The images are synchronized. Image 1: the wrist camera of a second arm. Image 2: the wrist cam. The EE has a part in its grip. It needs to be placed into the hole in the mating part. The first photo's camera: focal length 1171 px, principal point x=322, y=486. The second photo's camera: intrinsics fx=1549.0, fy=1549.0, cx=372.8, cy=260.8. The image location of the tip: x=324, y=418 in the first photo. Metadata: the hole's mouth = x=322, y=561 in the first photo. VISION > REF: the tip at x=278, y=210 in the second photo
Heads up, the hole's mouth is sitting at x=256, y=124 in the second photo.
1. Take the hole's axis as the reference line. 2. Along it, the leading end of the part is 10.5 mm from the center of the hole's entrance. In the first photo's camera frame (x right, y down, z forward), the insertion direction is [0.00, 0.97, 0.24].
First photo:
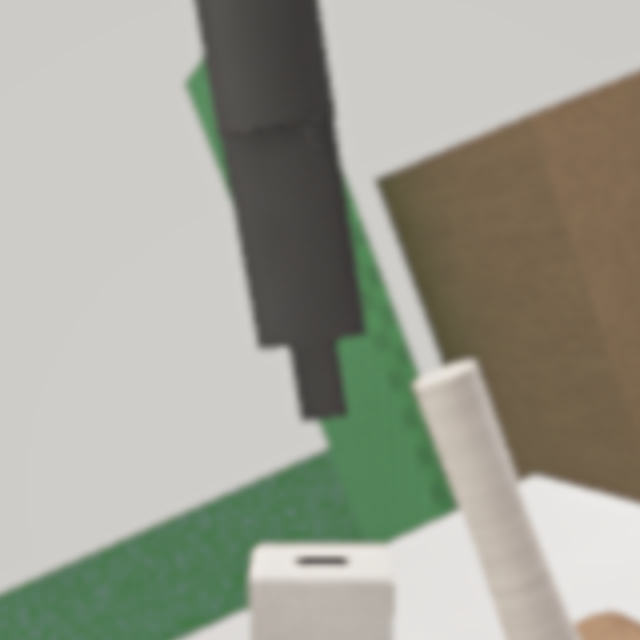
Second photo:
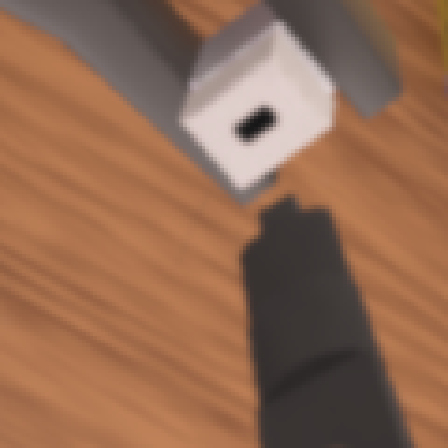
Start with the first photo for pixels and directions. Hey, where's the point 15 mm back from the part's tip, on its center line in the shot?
x=293, y=228
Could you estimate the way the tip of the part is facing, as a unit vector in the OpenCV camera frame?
[0.16, 0.96, 0.21]
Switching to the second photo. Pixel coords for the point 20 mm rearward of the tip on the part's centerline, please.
x=301, y=303
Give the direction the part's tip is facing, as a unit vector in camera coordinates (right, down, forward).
[-0.14, -0.38, 0.91]
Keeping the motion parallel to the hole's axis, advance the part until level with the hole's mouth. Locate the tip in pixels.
x=285, y=161
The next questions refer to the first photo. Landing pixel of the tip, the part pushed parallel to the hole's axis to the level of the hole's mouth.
x=324, y=544
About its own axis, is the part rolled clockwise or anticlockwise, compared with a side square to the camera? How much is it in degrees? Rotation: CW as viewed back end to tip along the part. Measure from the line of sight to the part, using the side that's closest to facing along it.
Hard to tell from this view: probably between 32° clockwise and 7° anticlockwise. I'd look again from closer, or from another side.
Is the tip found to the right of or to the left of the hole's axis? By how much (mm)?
0 mm
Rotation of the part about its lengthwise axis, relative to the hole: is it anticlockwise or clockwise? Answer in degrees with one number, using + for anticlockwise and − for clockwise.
-9
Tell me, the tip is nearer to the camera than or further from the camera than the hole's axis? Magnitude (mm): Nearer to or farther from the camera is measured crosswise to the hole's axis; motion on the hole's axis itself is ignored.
5 mm further
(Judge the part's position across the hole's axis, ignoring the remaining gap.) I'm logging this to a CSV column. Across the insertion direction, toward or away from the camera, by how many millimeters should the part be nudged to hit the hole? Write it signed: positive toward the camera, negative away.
5
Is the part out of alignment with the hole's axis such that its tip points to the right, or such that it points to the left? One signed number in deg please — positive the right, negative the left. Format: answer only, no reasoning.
9
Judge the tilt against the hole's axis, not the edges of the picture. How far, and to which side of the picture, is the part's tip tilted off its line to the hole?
9° to the right
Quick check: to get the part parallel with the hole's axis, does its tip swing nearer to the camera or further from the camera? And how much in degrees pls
1° further
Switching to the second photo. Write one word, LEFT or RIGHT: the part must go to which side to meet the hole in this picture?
LEFT
